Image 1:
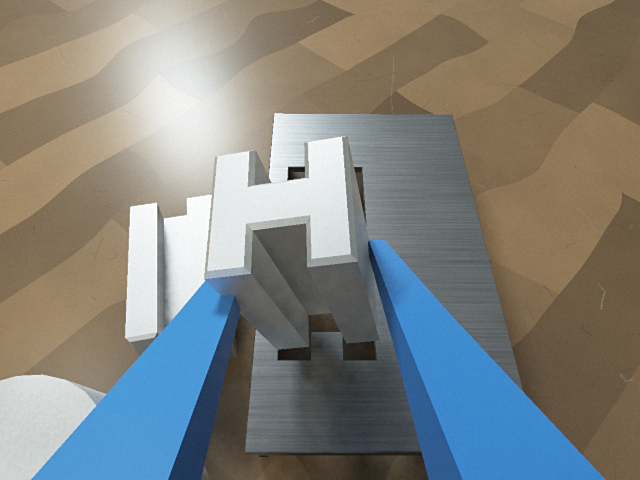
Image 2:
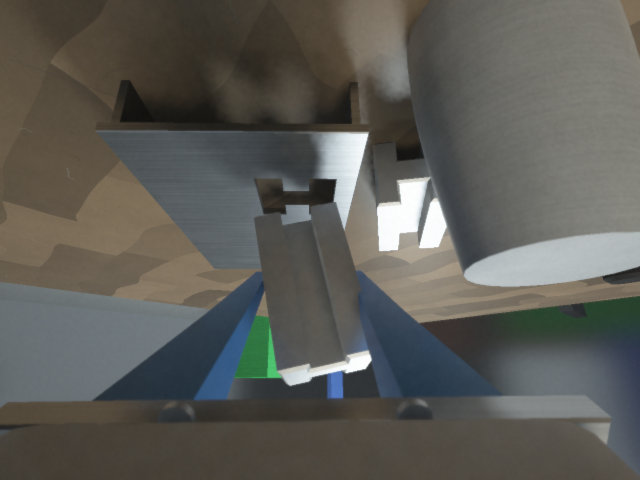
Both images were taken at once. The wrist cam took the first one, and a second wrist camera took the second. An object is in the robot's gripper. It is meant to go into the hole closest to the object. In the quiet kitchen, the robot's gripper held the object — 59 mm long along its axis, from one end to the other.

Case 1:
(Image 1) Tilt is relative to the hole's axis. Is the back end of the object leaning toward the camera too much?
Yes
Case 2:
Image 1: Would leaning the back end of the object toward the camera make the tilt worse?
Yes
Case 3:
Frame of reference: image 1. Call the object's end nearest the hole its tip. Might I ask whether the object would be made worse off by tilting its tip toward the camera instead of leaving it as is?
No
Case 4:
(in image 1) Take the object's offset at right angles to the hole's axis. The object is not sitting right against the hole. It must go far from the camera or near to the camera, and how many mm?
Far from the camera, by 1 mm.
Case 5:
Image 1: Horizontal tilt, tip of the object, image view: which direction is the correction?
Left
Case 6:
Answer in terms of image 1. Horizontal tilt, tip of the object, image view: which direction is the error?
Right
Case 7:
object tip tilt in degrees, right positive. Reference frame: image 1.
11
